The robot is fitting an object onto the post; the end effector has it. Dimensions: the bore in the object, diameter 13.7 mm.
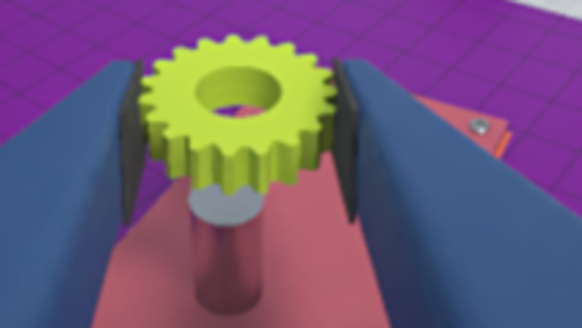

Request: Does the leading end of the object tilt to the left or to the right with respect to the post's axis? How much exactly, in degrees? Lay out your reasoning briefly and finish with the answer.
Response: Leading end at (238, 130)
10 mm back along its center line: (238, 81)
If it were straight, that would be at (238, 82)
The difference has a component of 0.1 px to the right
At about 6.46 px/mm, that's 0.1 / 6.46 = 0.0 mm
Its back end leans asin(0.0 / 10) = 0° that way
Answer: 0°
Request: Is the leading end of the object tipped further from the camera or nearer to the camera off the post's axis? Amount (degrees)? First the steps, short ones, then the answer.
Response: If it were straight, the object would be seen about 49° from end-on
It's seen about 50° from end-on
Its back end leans 50 - 49 = 1° further from the camera, so its leading end points nearer to the camera
Answer: nearer, 1°
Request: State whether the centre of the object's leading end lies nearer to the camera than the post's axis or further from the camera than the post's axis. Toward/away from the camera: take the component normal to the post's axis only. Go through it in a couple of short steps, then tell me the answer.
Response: Leading end at (238, 130), post at (226, 198)
Gap along the axis ≈ 18.7 mm
Pushed straight on, it lands at (239, 211)
Its miss has a component of 13.1 px nearer to the camera
Scale that way ≈ 3.99 px/mm
Offset = 13.1 / 3.99 = 3.3 mm
Answer: nearer
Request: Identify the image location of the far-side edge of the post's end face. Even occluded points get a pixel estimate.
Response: (226, 173)
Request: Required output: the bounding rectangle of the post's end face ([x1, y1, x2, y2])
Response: [189, 173, 263, 224]
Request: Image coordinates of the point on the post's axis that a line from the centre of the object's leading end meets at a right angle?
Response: (225, 118)
